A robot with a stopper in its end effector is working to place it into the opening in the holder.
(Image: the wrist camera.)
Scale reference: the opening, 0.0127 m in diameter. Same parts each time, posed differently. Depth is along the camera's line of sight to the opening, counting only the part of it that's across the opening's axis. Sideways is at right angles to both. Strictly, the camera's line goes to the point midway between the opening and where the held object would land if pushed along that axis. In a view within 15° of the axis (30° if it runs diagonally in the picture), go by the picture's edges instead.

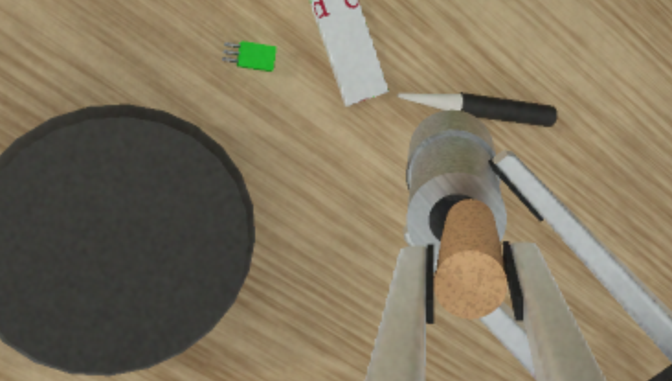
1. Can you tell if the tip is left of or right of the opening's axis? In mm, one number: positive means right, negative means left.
3
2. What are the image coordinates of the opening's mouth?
(456, 220)
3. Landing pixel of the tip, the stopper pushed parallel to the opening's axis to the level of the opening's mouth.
(468, 210)
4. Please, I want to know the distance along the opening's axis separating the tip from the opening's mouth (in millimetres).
8 mm

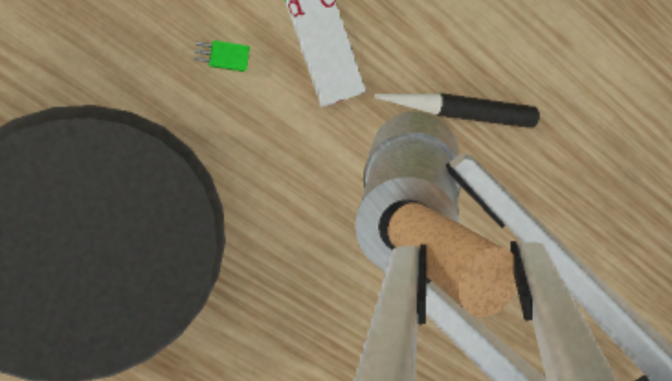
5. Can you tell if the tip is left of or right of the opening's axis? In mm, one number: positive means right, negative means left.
1
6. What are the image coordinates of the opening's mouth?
(407, 227)
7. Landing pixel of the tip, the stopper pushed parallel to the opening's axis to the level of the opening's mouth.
(411, 221)
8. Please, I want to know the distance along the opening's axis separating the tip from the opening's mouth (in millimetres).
3 mm

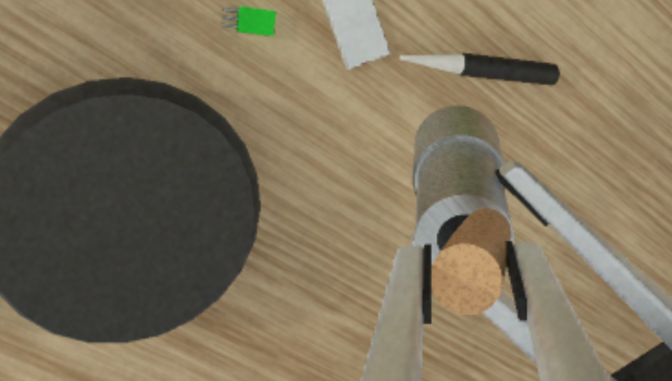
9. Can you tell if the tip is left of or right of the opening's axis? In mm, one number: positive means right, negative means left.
5
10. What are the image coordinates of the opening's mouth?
(464, 239)
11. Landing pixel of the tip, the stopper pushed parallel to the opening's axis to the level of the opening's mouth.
(484, 213)
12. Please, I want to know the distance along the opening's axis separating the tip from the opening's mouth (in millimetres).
9 mm

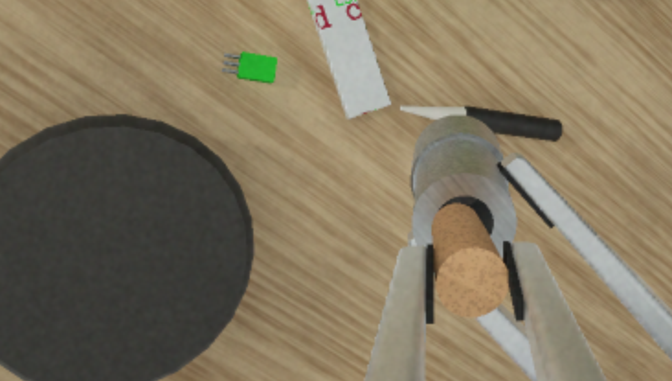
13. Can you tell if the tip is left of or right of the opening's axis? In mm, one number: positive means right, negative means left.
-2
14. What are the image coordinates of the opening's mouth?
(464, 223)
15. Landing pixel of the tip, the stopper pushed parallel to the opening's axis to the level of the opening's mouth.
(456, 226)
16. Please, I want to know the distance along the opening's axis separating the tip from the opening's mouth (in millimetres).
1 mm

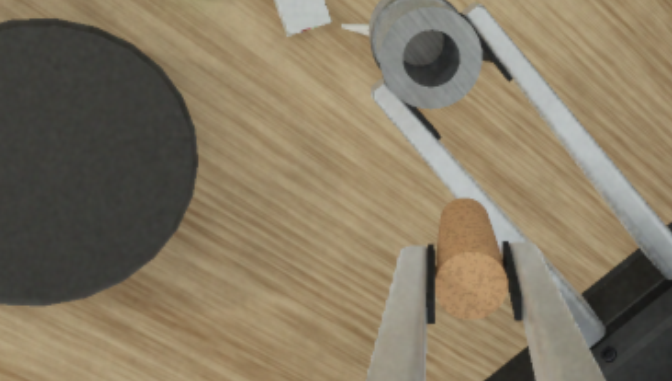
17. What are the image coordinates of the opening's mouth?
(431, 58)
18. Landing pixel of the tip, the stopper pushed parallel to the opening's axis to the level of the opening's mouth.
(456, 201)
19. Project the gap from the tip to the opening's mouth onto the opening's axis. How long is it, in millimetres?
Unclear from nearly end-on: probably 5 to 22 mm. A look from the side would settle it.

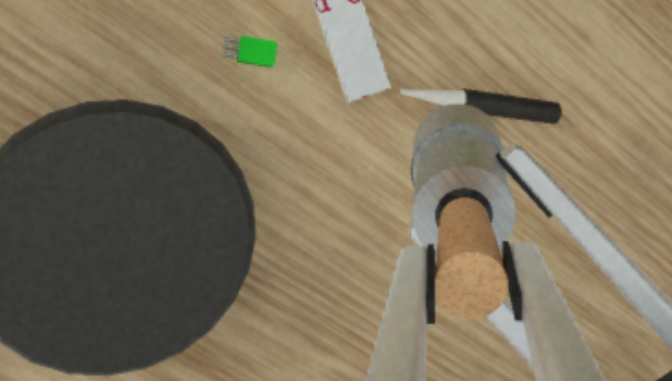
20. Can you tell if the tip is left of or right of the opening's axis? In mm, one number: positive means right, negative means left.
0
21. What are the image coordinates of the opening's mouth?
(463, 215)
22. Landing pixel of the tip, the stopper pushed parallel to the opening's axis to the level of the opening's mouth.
(463, 215)
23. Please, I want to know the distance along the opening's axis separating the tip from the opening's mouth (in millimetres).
3 mm

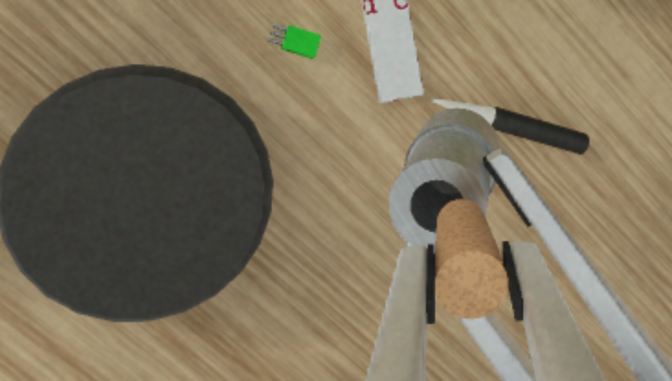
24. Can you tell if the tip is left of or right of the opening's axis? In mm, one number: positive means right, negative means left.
6
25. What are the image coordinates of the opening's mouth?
(437, 206)
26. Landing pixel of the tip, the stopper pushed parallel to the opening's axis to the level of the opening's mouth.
(465, 207)
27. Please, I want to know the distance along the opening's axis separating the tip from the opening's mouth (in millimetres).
11 mm
